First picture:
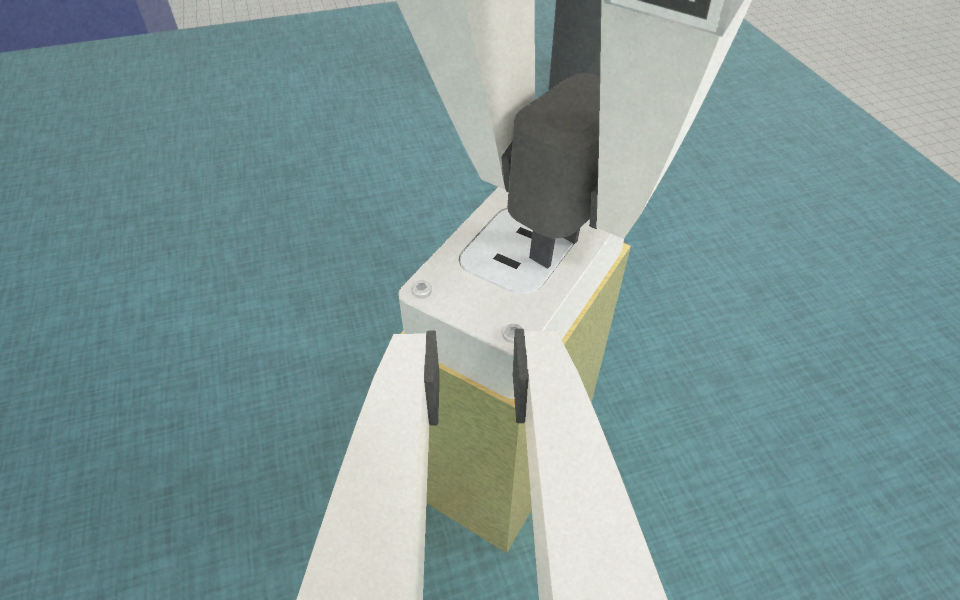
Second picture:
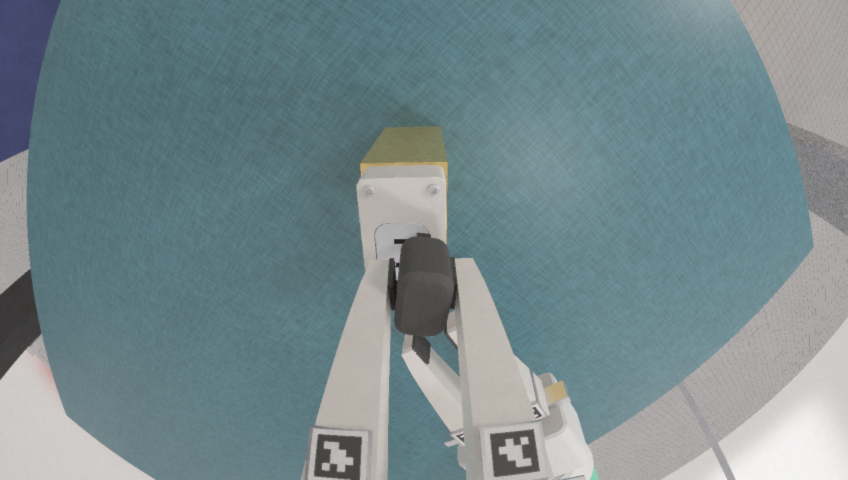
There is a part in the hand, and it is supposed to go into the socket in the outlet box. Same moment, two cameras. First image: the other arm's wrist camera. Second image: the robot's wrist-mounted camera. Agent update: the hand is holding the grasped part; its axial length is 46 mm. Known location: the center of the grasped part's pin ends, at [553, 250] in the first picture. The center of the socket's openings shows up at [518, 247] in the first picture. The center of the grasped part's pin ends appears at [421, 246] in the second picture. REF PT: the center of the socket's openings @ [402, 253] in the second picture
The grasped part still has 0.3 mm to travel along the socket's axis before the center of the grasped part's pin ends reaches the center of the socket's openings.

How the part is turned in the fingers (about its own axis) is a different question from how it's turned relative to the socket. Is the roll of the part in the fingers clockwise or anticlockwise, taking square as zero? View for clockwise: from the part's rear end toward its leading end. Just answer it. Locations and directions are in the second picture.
clockwise
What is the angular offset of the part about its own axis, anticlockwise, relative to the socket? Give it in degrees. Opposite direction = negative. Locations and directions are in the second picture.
-8.2
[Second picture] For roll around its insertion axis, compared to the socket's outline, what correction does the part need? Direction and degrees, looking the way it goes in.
Counterclockwise 8.2°
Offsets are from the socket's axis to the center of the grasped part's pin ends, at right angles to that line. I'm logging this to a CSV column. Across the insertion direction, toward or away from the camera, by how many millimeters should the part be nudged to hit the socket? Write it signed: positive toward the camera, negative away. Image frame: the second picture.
-4.8
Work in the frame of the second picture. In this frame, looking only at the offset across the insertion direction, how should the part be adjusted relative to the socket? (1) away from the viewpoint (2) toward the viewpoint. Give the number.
1
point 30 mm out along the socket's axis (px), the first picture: [524, 157]
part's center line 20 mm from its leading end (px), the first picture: [562, 194]
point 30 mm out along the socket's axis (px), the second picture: [397, 291]
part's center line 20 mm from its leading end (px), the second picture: [422, 269]
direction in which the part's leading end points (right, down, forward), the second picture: [-0.02, -0.47, 0.88]
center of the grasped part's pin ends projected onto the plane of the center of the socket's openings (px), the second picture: [421, 246]
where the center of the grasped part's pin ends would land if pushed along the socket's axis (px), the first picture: [553, 251]
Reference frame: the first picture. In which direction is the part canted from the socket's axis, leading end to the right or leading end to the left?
left
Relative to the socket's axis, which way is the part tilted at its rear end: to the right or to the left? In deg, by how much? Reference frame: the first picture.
1.6 deg right
